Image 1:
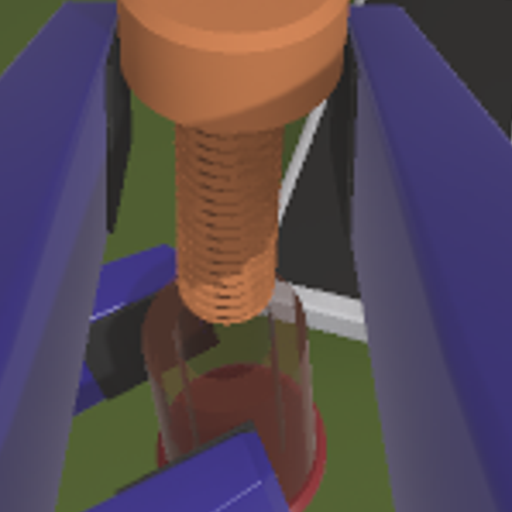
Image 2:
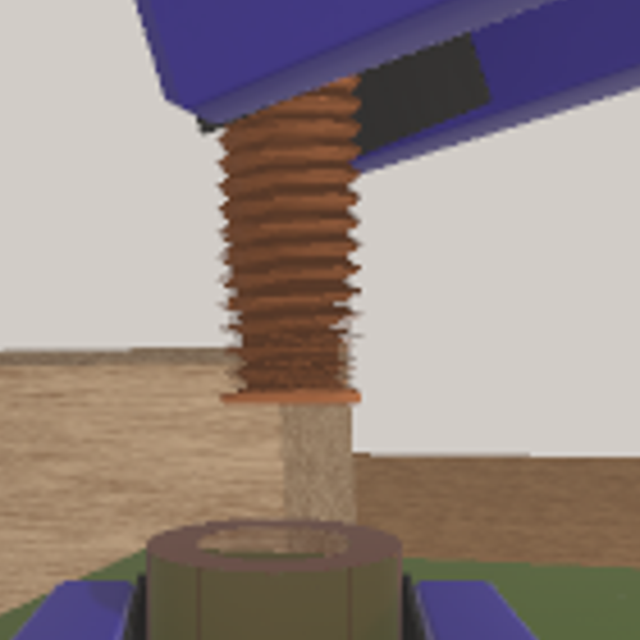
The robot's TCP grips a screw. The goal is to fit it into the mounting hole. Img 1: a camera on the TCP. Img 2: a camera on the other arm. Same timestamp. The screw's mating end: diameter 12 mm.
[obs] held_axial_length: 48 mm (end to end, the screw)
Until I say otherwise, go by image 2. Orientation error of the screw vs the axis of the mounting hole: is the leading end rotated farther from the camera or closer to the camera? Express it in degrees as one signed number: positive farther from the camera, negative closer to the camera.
-6

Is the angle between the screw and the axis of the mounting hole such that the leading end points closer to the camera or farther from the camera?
Closer

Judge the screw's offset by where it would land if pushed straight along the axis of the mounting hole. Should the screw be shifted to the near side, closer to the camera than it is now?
Yes

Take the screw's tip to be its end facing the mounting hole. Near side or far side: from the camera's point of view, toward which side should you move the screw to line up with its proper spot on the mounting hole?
Near side
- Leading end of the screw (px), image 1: [226, 282]
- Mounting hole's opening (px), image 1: [224, 330]
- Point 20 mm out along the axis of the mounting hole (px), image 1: [209, 230]
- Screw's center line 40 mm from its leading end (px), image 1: [232, 24]
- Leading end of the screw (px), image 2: [291, 404]
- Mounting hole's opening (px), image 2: [274, 542]
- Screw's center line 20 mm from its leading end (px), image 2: [289, 159]
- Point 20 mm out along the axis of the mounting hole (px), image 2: [274, 297]
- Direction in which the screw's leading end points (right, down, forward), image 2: [0.01, 1.00, -0.02]
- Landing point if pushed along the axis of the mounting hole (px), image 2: [290, 541]
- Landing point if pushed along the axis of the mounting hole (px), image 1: [233, 337]
